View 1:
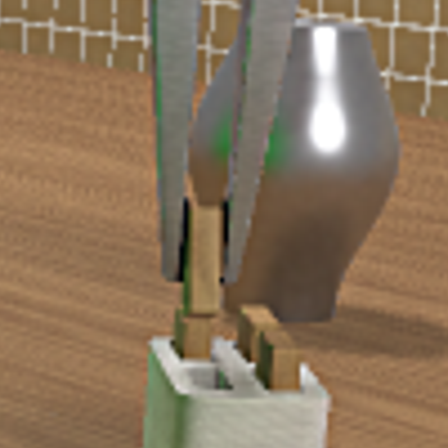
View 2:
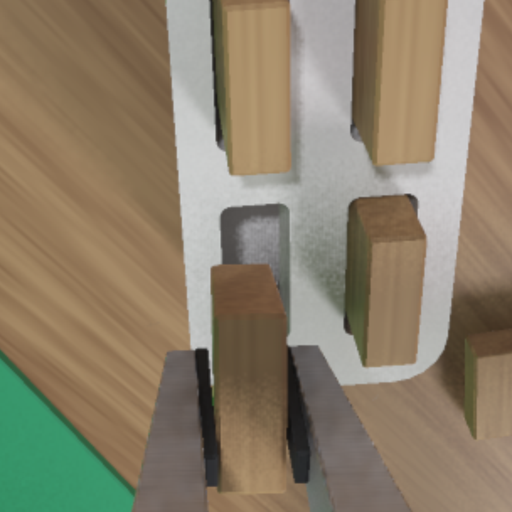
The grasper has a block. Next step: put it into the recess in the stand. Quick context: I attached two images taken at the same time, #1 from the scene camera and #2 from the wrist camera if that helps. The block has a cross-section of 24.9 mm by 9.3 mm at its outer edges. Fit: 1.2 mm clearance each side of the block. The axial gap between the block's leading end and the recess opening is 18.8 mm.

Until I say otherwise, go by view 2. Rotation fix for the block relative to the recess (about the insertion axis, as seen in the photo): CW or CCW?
CCW
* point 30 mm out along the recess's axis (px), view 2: [274, 377]
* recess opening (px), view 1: [208, 378]
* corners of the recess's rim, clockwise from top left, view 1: [182, 367], [220, 368], [234, 389], [195, 388]

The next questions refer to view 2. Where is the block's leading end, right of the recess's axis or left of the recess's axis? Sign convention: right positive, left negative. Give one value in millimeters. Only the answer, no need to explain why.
-4.1
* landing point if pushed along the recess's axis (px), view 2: [232, 280]

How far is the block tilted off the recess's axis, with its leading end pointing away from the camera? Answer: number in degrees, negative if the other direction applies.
+18
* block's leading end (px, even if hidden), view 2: [241, 340]
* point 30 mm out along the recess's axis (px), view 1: [216, 280]
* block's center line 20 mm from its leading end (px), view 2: [247, 380]
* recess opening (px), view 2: [256, 276]
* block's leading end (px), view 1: [199, 317]
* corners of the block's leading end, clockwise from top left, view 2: [214, 268], [266, 266], [266, 410], [217, 411]

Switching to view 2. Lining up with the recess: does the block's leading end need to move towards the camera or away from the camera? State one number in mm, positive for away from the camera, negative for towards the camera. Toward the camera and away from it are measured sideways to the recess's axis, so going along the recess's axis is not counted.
0.0
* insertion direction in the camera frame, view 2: [-0.03, -0.59, 0.81]
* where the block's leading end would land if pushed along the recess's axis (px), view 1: [195, 378]
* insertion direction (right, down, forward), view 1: [-0.06, 0.94, 0.34]

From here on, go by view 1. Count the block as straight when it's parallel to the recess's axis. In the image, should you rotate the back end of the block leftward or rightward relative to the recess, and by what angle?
Rightward, 4°
